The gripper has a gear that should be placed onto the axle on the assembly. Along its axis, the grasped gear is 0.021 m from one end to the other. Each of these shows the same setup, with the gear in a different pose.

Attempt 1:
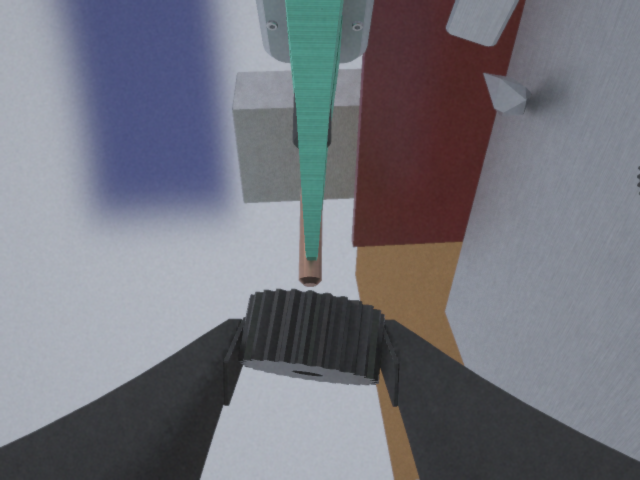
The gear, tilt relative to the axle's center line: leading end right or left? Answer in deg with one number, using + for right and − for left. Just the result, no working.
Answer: 8
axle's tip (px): (310, 285)

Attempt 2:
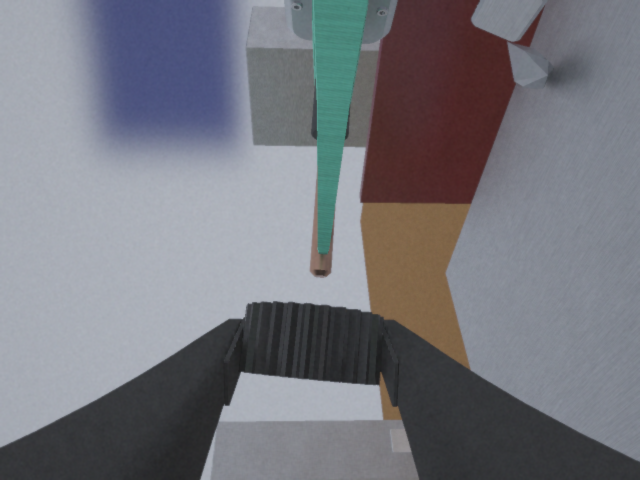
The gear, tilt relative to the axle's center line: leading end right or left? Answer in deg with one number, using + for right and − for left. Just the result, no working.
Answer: 1
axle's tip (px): (320, 276)

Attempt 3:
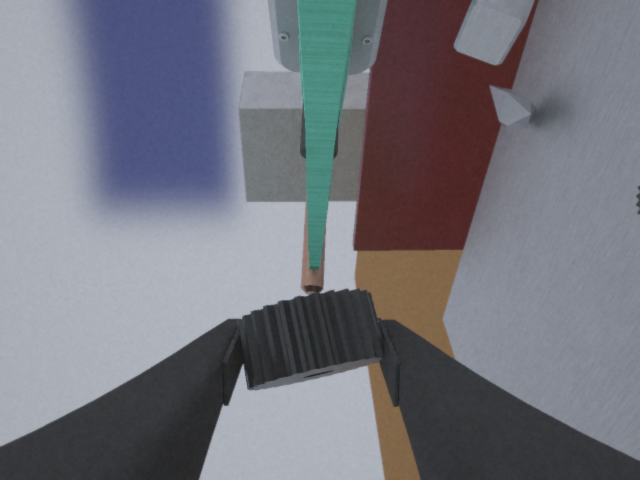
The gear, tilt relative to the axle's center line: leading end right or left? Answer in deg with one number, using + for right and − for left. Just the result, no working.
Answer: -15
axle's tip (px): (311, 293)

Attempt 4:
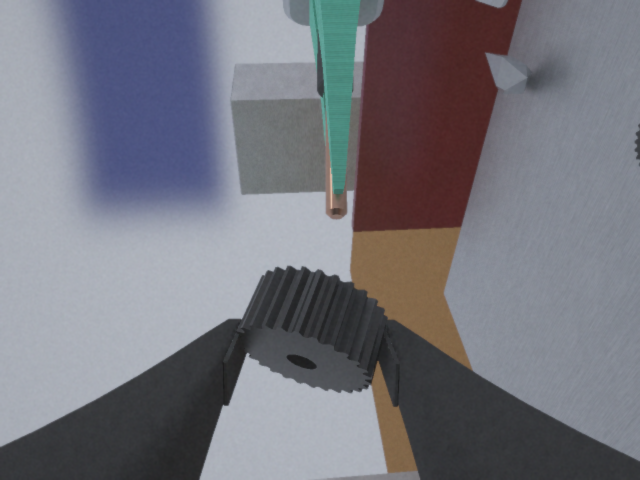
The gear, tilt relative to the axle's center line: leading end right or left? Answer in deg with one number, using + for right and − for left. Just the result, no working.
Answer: 18
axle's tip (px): (336, 217)

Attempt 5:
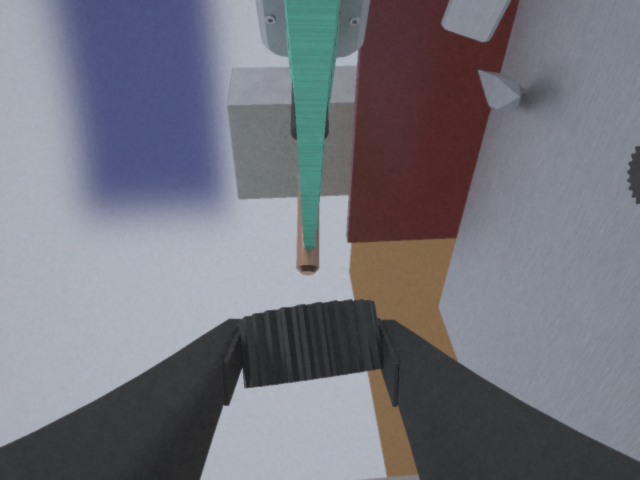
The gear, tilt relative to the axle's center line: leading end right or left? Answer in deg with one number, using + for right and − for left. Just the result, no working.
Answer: -8
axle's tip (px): (307, 273)

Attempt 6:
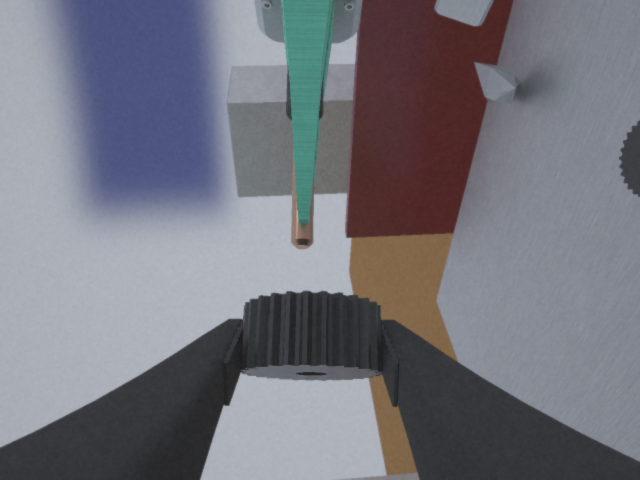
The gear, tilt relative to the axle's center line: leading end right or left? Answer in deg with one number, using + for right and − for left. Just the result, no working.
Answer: 1
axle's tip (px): (302, 247)

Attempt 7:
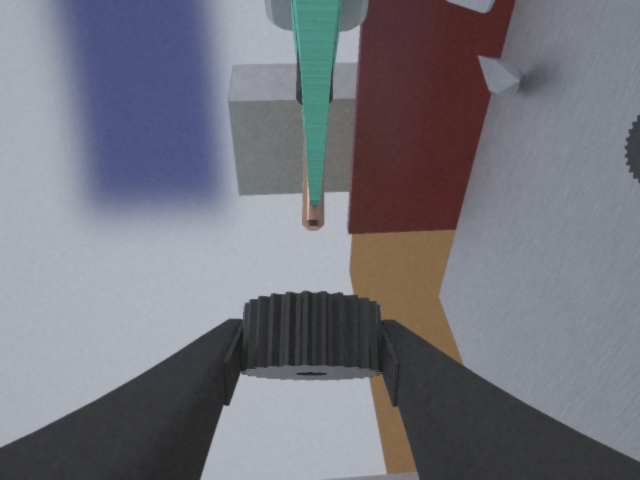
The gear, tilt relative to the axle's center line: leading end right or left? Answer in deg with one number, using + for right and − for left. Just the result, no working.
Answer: 0
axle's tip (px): (313, 228)

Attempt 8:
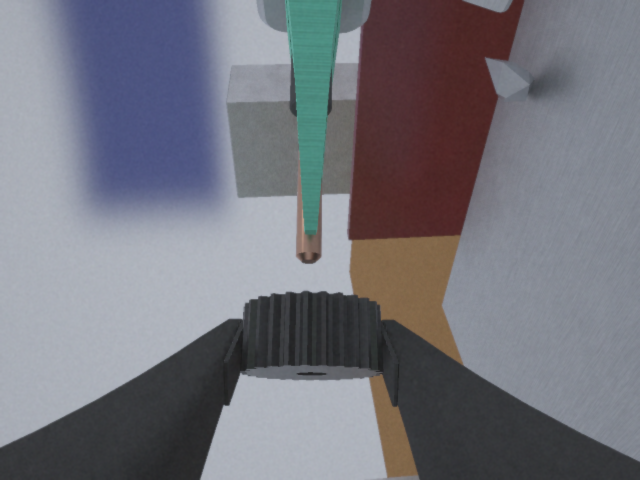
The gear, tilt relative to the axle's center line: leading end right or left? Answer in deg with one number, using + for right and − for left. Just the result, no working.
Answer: 0
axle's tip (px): (308, 261)
